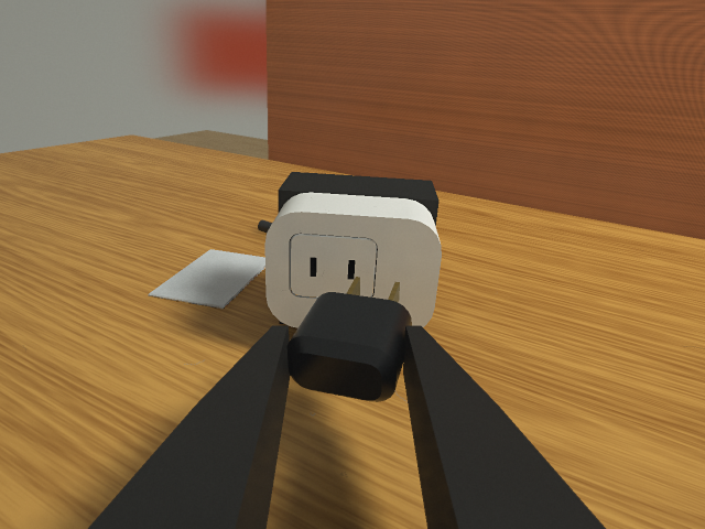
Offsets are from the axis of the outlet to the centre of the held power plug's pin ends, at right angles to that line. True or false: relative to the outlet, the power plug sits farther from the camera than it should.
True
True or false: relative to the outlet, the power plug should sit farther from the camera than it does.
False
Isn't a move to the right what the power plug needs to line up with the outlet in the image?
No
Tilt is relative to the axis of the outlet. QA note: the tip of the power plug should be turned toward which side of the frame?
Left
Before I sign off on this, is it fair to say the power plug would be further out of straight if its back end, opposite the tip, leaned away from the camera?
Yes
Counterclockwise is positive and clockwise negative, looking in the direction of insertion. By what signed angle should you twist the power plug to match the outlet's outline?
-3°
